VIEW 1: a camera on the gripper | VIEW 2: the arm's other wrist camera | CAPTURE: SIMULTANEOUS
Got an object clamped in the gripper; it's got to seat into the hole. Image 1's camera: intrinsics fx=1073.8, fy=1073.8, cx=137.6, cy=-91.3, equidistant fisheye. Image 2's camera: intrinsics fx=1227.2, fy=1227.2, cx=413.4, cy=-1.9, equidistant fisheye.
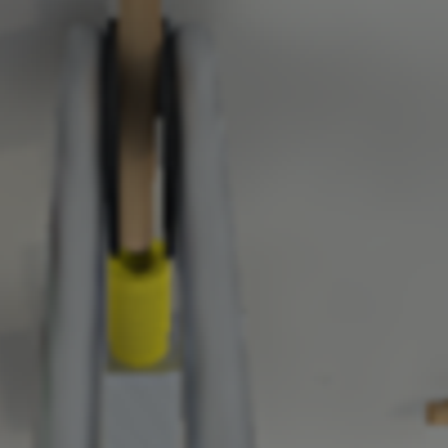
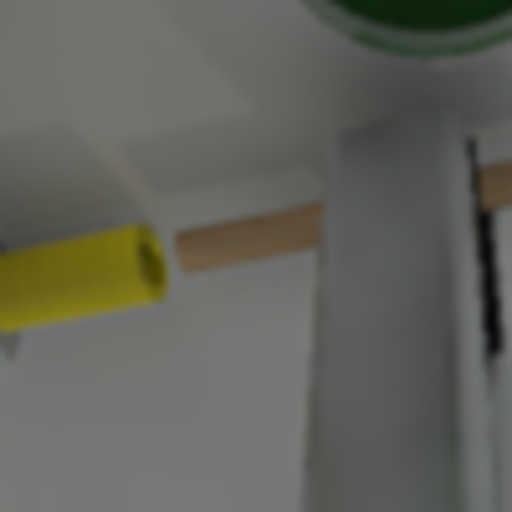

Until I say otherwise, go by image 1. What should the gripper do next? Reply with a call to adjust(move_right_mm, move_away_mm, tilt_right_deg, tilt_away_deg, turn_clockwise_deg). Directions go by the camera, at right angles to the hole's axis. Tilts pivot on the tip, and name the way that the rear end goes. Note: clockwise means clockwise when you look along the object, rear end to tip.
adjust(0.1, -0.3, -2, 0, 0)
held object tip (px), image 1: (135, 237)
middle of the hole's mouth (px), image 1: (137, 257)
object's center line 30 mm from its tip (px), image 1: (139, 48)
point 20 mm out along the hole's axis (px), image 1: (135, 143)
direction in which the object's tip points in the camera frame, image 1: [-0.02, 0.87, 0.50]
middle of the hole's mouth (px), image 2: (151, 262)
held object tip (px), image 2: (183, 252)
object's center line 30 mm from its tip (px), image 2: (471, 191)
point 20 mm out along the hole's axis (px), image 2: (336, 220)
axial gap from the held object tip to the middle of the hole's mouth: 3.5 mm
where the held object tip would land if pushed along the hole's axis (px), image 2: (151, 259)
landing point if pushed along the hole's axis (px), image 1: (136, 255)
